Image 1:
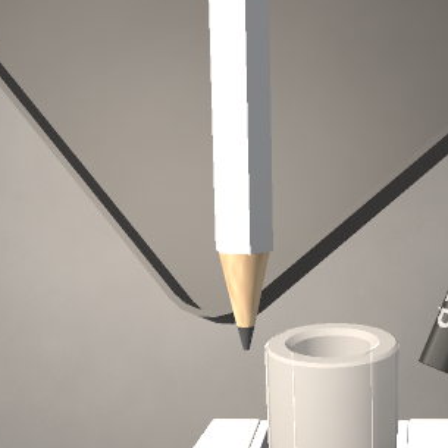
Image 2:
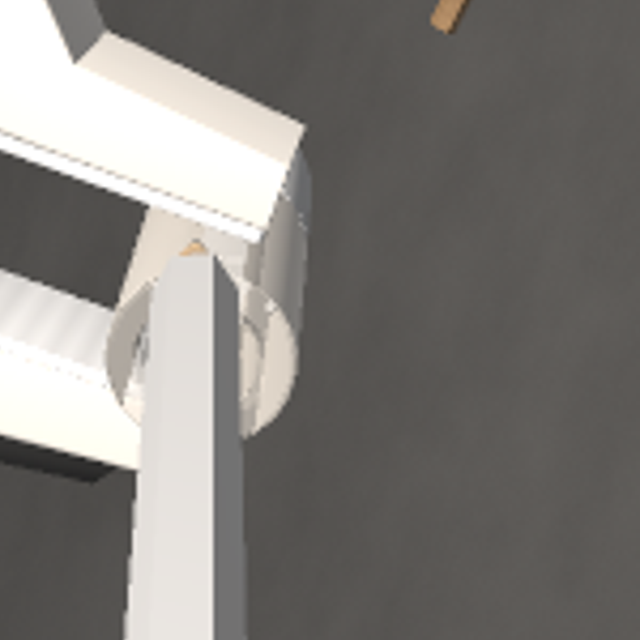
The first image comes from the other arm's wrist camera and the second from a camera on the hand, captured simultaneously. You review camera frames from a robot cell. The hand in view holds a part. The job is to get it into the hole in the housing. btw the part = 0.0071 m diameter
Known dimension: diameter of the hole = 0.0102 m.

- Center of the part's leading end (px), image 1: (246, 349)
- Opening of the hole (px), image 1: (332, 341)
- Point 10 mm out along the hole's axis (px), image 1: (331, 264)
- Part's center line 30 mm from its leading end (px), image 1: (241, 97)
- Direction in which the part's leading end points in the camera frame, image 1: [-0.02, 0.98, 0.18]
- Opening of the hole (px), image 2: (200, 361)
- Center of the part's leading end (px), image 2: (196, 244)
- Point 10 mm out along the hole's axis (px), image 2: (193, 400)
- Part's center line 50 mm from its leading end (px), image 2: (190, 470)
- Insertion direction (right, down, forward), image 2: [-0.04, -0.31, 0.95]
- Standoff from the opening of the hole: 0.2 mm
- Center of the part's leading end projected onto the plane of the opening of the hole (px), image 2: (196, 243)
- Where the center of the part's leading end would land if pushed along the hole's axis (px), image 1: (246, 351)
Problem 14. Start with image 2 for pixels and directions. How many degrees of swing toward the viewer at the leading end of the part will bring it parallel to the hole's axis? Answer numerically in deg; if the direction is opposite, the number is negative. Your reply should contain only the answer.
-0.8
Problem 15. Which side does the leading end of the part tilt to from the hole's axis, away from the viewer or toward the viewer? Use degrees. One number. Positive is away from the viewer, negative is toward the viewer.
-0.8
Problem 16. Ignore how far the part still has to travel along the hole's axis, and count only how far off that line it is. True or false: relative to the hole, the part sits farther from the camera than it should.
False
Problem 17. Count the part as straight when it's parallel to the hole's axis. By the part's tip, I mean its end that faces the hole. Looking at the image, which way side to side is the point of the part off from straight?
Left
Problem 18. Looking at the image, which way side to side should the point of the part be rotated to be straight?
Right
